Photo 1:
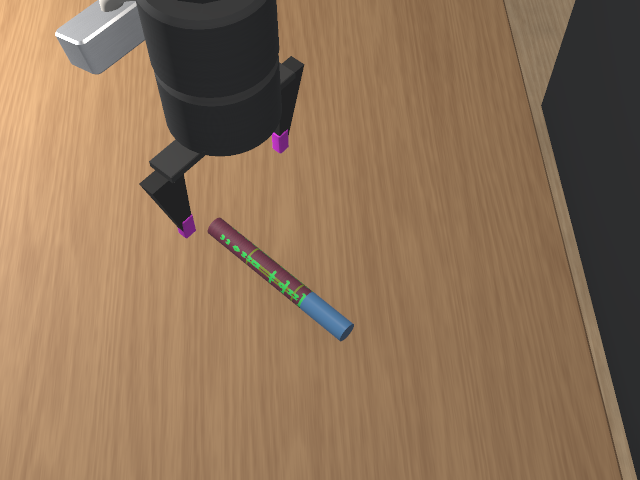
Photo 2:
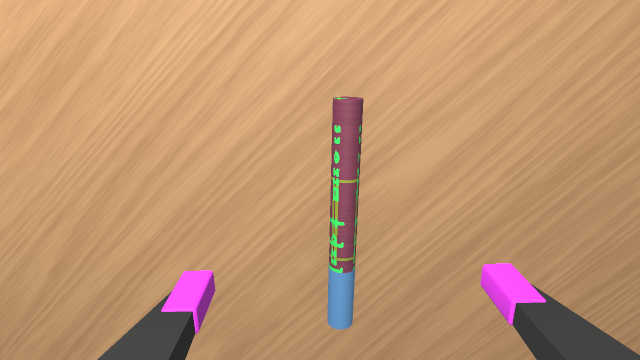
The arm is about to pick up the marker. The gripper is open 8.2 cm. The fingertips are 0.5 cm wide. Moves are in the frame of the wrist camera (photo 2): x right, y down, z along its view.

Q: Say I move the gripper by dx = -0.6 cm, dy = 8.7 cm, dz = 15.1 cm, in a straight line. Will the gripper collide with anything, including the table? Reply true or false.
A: true

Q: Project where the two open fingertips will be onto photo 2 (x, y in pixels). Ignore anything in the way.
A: (266, 347) and (382, 344)

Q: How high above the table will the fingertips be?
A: -0.7 cm

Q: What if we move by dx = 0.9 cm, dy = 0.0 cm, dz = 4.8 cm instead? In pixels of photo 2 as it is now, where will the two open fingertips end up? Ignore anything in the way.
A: (267, 251) and (456, 247)

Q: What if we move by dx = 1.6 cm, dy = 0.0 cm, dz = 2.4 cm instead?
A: (275, 263) and (496, 258)
